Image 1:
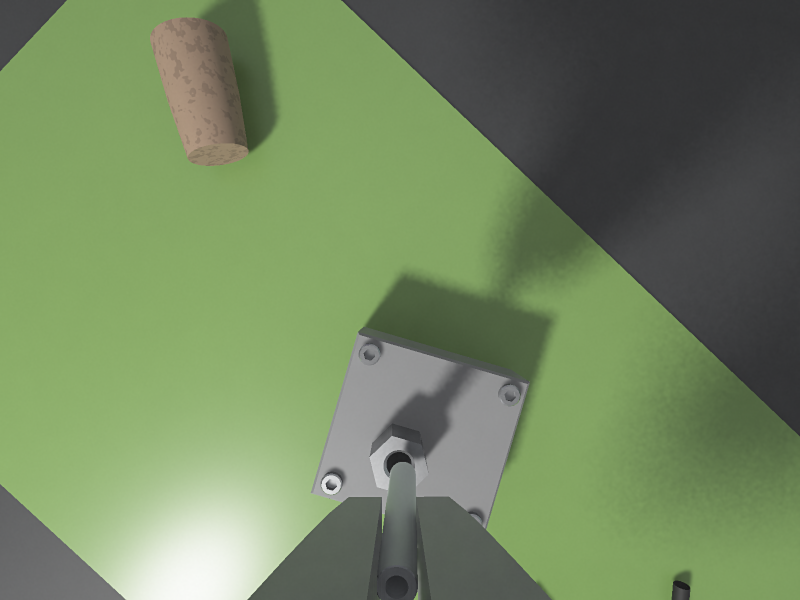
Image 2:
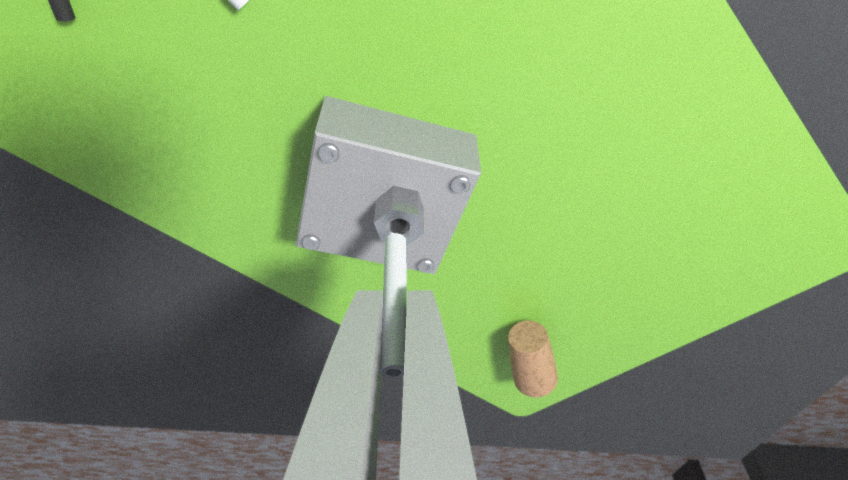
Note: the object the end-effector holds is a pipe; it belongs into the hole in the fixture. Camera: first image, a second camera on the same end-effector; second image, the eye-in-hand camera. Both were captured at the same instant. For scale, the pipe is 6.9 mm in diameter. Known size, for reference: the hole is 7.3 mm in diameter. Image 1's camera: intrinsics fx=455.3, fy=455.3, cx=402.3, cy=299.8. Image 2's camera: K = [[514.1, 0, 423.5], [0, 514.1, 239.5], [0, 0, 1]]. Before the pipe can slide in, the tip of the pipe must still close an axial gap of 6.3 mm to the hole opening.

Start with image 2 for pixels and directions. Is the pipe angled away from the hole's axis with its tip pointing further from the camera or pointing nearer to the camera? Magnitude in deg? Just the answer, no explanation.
nearer, 1 deg
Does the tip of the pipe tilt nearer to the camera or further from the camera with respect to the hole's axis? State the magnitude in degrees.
nearer, 1 deg
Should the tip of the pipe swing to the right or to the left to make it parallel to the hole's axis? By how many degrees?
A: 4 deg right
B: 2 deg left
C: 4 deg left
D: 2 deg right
D
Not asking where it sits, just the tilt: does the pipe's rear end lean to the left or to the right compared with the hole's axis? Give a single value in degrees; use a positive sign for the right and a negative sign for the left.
2
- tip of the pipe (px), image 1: [402, 474]
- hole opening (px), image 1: [399, 465]
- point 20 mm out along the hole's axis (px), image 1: [399, 497]
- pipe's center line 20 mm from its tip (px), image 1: [401, 508]
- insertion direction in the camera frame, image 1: [-0.01, -0.01, 1.00]
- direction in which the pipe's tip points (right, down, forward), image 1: [0.02, 0.01, 1.00]
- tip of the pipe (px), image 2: [395, 241]
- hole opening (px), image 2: [399, 228]
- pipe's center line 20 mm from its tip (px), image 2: [394, 288]
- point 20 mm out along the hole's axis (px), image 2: [396, 272]
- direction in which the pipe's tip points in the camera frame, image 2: [-0.03, -0.70, 0.71]
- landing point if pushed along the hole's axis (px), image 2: [396, 228]
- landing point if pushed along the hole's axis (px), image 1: [402, 466]
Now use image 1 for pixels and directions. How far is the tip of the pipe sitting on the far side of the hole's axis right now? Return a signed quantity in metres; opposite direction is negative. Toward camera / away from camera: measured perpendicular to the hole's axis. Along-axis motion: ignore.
0.0001
